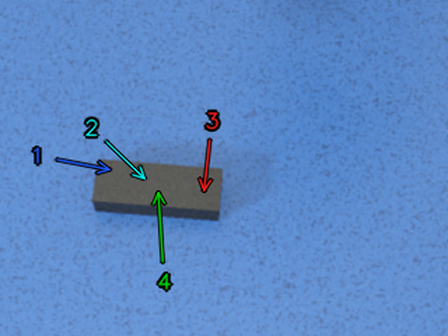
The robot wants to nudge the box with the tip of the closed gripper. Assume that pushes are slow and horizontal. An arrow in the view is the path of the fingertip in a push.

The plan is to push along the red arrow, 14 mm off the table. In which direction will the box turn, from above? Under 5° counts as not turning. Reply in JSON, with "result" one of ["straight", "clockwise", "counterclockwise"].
{"result": "clockwise"}
